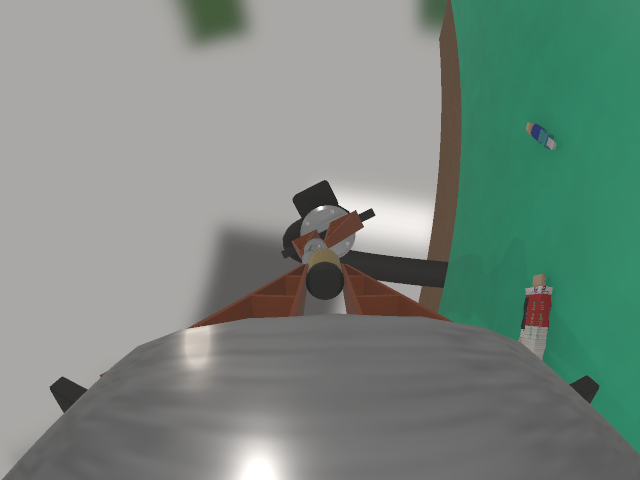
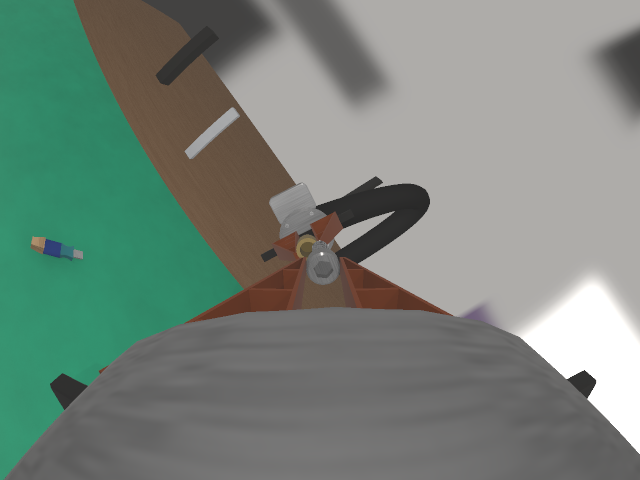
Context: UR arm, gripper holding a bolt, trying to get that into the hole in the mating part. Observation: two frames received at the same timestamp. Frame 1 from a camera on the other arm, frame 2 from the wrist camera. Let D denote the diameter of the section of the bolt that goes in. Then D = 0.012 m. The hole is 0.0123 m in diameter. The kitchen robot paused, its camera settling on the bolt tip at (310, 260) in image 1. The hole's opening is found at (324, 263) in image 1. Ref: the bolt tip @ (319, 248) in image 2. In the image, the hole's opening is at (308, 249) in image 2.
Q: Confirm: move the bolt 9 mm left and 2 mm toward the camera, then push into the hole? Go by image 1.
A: Not yet. That move goes the wrong way. Swing the bolt's tail end 4° left and 4° toward the camera, pivoting on its tip. Move the bolt 9 mm right and 2 mm toward the camera. Then slide it straight in.
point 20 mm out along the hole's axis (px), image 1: (324, 255)
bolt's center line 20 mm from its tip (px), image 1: (313, 255)
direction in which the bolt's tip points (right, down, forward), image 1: [-0.07, 0.11, -0.99]
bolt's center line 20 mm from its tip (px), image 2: (321, 255)
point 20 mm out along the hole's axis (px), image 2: (308, 254)
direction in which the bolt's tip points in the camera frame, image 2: [-0.04, -0.21, 0.98]
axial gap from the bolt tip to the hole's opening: 12 mm
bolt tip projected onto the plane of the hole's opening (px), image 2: (319, 246)
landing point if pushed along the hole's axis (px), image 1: (309, 265)

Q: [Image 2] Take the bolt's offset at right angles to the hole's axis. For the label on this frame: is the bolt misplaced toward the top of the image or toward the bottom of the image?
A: Top
